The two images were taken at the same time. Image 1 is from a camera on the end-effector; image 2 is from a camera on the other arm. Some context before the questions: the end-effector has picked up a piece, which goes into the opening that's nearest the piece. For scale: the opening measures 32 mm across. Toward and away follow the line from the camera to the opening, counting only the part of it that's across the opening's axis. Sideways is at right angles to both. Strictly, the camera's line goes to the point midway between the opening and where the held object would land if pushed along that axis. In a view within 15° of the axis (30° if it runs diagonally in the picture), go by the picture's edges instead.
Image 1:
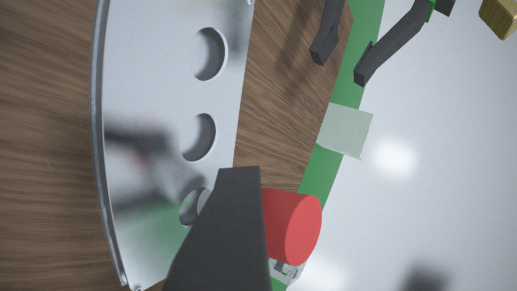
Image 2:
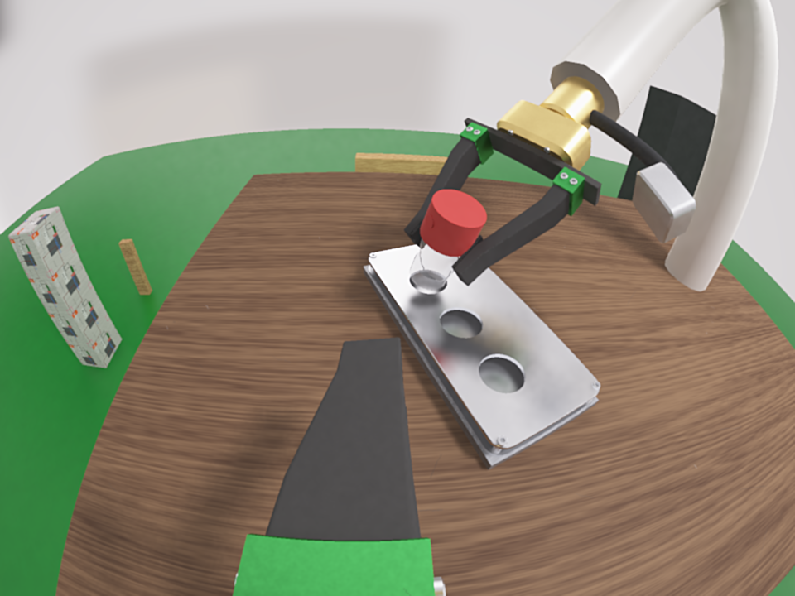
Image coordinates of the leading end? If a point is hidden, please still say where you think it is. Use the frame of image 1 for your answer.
(213,204)
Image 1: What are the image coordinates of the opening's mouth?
(196,208)
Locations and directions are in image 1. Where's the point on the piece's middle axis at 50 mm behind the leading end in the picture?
(273,222)
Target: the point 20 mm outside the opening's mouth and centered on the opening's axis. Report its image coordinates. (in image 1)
(216,221)
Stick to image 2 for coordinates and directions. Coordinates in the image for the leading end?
(427,275)
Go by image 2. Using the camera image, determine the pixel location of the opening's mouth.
(428,280)
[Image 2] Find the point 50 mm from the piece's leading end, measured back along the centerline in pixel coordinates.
(449,229)
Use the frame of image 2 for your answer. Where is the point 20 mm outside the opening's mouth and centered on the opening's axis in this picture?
(431,260)
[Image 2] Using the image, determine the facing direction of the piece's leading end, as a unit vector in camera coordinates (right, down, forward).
[-0.24, 0.58, 0.78]
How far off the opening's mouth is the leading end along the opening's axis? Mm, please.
11.1 mm
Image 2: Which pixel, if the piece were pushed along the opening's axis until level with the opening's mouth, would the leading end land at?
(425,286)
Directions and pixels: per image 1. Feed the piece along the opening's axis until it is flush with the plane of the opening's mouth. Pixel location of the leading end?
(203,198)
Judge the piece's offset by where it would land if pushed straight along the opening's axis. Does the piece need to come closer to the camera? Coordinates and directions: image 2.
No.
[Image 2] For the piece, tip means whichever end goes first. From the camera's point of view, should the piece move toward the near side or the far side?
Toward the far side.
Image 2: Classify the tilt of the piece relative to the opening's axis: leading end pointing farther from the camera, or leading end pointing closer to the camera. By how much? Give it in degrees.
farther, 11 degrees
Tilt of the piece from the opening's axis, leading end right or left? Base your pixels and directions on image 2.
left
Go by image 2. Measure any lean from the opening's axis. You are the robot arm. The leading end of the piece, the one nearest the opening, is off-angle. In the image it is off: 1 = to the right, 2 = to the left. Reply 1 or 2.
2
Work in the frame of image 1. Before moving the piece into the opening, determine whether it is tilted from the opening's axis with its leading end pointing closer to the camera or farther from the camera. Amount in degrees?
farther, 14 degrees
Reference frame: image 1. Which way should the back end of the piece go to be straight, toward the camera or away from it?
Away from the camera, by 14°.
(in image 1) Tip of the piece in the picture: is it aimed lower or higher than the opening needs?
lower
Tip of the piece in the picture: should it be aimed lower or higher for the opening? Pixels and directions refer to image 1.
higher
